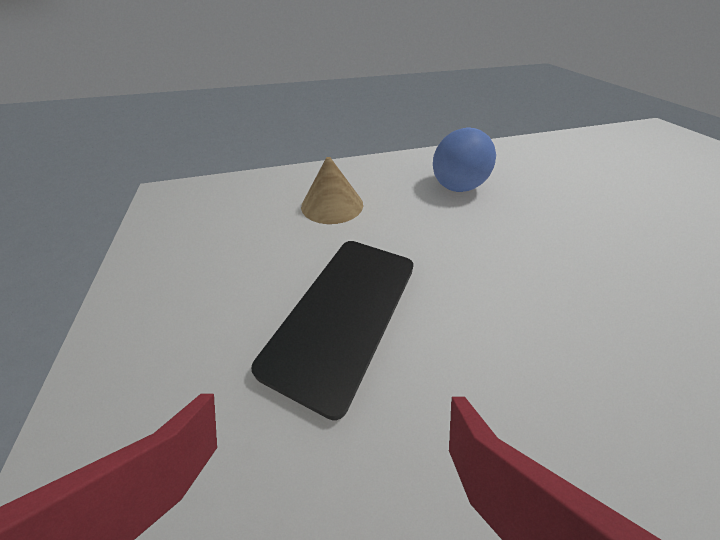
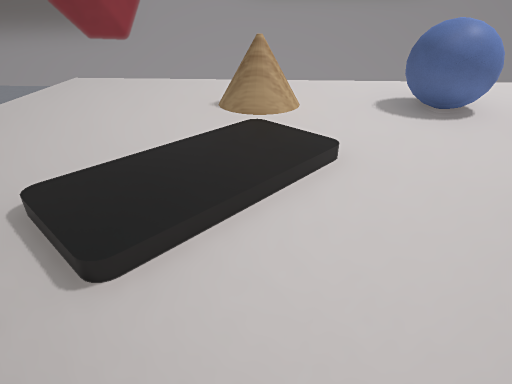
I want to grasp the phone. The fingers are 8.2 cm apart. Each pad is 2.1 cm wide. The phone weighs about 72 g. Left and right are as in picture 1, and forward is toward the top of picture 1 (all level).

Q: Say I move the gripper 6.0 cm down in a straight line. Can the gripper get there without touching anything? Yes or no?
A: Yes
